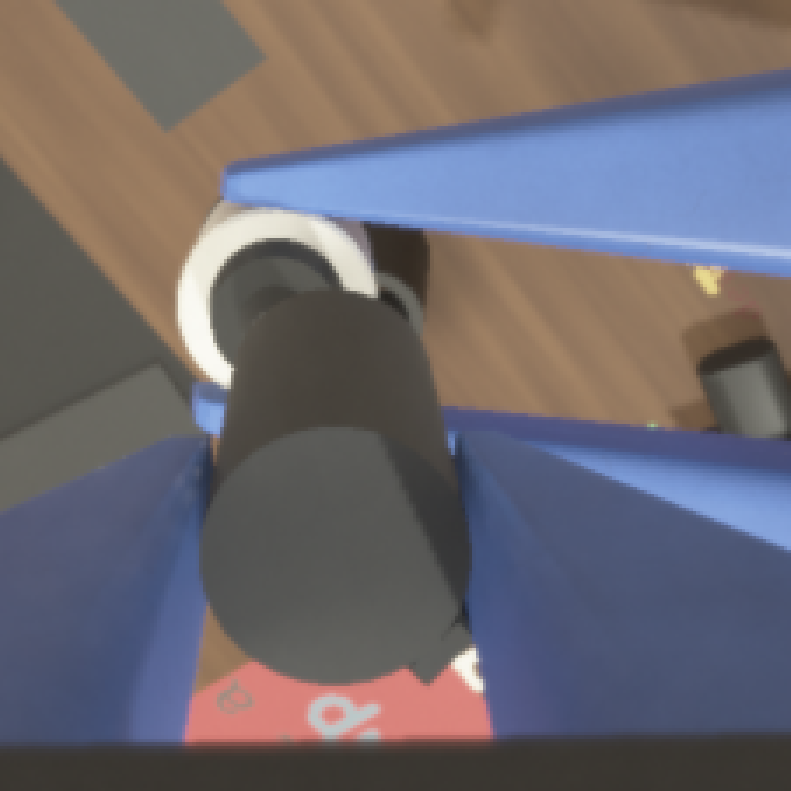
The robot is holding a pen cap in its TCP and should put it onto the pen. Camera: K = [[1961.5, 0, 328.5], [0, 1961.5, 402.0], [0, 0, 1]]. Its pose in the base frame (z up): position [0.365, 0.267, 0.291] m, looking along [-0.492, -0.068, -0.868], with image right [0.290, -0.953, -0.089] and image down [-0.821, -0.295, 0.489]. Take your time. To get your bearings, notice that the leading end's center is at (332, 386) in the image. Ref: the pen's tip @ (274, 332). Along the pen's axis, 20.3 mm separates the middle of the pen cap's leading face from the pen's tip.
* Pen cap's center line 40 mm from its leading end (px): (335, 524)
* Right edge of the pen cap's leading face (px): (433, 386)
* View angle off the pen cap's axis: 14°
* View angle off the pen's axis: 11°
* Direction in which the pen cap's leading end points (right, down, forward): [0.00, -0.25, 0.97]
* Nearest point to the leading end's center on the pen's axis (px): (268, 373)

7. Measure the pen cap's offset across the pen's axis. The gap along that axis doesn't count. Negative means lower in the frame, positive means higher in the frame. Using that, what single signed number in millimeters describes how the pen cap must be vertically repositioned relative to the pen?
+1.2 mm

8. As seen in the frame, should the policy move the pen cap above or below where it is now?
Above

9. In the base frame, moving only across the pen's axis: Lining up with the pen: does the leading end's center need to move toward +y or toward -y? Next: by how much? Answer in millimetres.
+y, 5.8 mm

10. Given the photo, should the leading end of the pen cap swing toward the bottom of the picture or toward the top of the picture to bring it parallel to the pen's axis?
Down

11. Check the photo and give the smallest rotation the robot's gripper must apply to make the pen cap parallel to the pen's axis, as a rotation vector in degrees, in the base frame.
[-1, 2, 0]

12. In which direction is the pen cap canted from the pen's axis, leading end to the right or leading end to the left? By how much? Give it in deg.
0°

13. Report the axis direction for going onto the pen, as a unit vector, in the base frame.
[-0.30, 0.00, -0.95]

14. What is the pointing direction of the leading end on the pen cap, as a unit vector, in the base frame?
[-0.27, 0.01, -0.96]

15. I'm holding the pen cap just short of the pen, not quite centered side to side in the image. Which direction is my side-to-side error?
Rightward.

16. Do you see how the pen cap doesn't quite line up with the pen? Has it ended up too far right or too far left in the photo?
It's ended up too far right.
